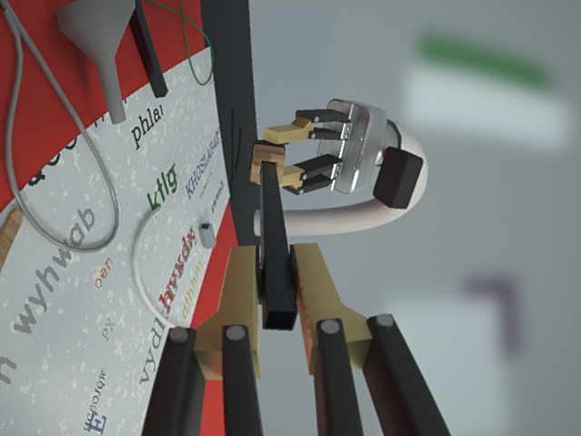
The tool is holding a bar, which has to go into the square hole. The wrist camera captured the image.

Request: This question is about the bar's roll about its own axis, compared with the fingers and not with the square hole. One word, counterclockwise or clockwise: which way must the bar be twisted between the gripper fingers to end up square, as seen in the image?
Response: counterclockwise

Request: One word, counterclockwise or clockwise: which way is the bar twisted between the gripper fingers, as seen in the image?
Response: clockwise

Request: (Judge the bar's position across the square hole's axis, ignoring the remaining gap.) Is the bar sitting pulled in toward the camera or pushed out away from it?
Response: Pulled in toward the camera, 2.5 mm.

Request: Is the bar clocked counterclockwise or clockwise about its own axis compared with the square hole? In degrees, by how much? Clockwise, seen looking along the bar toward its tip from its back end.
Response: 0°

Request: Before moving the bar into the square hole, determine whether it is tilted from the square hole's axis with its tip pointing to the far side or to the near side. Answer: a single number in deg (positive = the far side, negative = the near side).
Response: 0
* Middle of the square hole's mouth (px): [267, 168]
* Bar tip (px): [268, 170]
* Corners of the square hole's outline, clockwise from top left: [261, 160], [276, 162], [274, 176], [259, 174]
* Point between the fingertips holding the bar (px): [274, 261]
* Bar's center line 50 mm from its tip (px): [270, 202]
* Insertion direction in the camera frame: [-0.10, -0.49, 0.87]
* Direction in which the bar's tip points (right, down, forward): [-0.09, -0.49, 0.87]
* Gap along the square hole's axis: 10.2 mm
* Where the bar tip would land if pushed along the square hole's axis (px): [267, 165]
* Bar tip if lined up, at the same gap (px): [268, 173]
